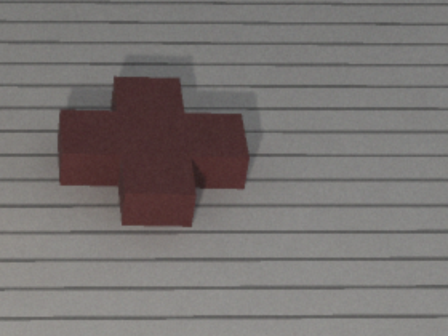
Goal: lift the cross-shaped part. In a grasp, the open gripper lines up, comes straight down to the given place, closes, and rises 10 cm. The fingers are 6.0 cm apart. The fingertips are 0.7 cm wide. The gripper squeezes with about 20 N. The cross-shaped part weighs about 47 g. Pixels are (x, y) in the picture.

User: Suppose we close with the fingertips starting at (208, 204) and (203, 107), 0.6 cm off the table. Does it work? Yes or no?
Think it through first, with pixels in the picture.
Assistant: Way in: clear.
The fingers overlap it by 1.0 cm from their tips.
Width at the pads: 2.7 cm
Once gripped, the pads press on it head-on.
Weight: about 47 g
Center of mass: (151, 149), 2.2 cm horizontally from the middle of where it's gripped
The pads can hold that.
Answer: Yes
